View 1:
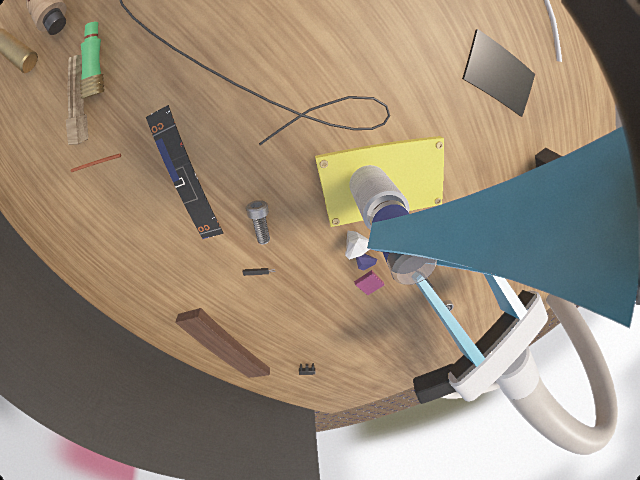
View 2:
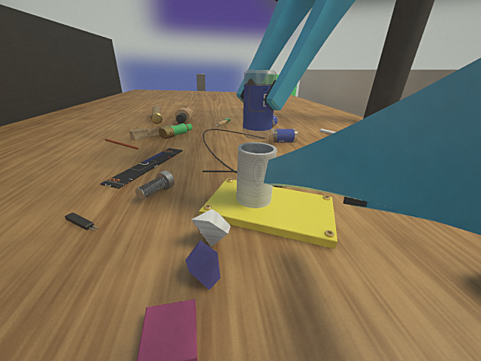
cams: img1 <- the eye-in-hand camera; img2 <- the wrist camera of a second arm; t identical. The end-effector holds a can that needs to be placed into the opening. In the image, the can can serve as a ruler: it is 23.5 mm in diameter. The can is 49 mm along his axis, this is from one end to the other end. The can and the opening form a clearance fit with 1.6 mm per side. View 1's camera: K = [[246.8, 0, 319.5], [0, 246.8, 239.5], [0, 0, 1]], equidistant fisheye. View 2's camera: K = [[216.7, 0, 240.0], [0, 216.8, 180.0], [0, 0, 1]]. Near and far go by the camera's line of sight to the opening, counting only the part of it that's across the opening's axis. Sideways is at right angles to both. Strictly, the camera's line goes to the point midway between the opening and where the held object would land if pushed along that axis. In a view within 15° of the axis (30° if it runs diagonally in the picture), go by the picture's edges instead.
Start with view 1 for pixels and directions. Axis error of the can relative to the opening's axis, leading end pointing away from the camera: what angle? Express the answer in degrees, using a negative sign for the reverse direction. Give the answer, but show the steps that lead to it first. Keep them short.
If it were straight, the can would be seen about 36° from end-on
It's seen about 36° from end-on
Its tail end leans 36 - 36 = 0°
=> 0

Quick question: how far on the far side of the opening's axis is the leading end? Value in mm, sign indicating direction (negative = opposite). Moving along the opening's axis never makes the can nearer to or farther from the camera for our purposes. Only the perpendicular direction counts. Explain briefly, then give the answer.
View 1: leading end at (387, 215), opening at (386, 213)
View 2: leading end at (256, 136), opening at (257, 148)
Let g be the gap along the axis, d the offset away from view 1's camera, and s the offset to the right in view 1
s ≈ -0.3 mm
In view 1 it looks 1.4 mm out along the axis: 0.58 g + 0.81 d = 1.4
In view 2 it looks 9.6 mm out along the axis: 0.95 g - 0.31 d + 0.06 s = 9.6
Solving: g = 8.7 mm, d = -4.5 mm
=> -4.5
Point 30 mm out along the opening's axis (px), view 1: (402, 240)
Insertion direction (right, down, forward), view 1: [-0.08, -0.59, 0.80]
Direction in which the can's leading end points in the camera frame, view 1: [-0.07, -0.60, 0.80]
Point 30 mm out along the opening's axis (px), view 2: (260, 110)
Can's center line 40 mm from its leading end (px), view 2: (259, 82)
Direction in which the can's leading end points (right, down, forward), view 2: [-0.02, 0.89, 0.46]
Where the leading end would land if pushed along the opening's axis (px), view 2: (256, 146)
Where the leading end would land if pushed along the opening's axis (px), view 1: (383, 208)

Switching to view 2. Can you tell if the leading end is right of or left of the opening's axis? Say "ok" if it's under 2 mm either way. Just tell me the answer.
ok

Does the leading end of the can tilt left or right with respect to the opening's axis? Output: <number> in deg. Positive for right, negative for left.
1
